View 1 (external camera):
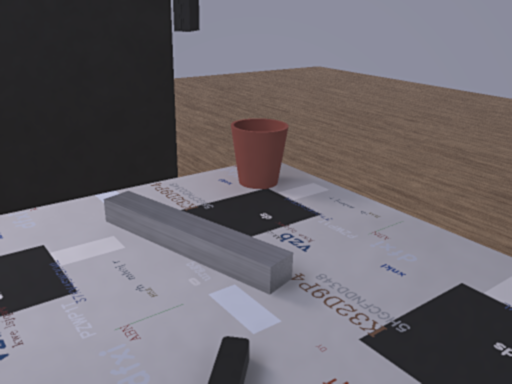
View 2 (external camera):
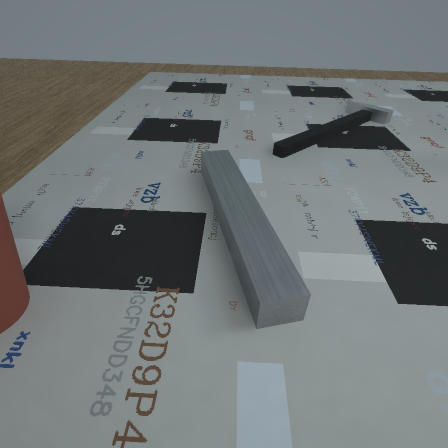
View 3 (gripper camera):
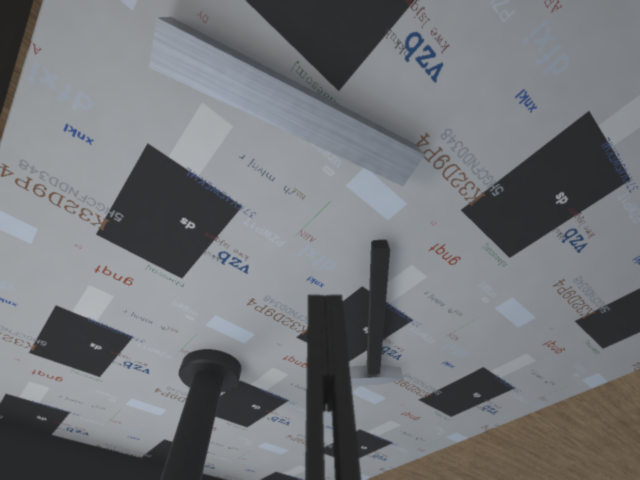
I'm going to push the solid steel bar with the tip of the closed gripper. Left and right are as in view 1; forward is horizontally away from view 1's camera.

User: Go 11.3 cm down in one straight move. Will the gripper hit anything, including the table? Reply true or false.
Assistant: false
